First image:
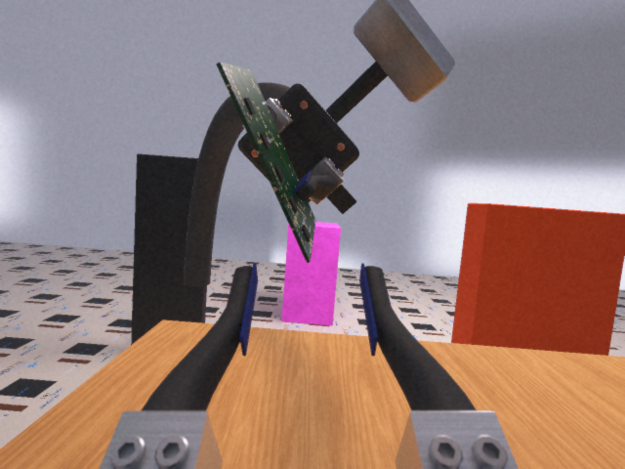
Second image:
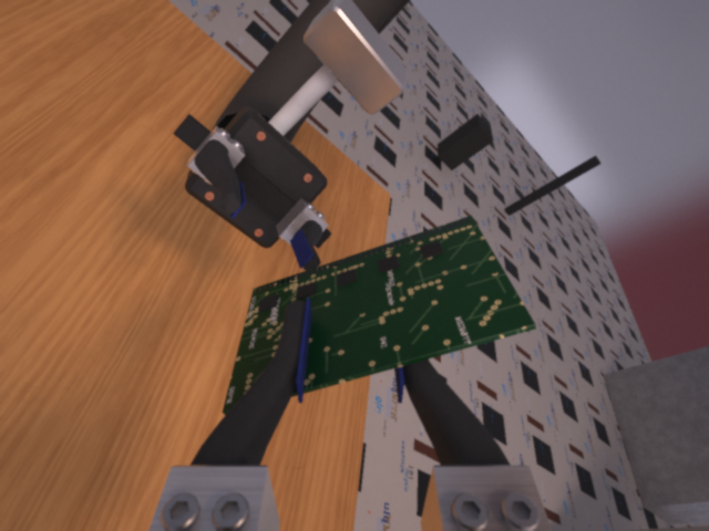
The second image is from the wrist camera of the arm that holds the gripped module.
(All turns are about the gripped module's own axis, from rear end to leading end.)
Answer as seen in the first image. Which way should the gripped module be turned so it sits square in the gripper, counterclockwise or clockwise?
Counterclockwise
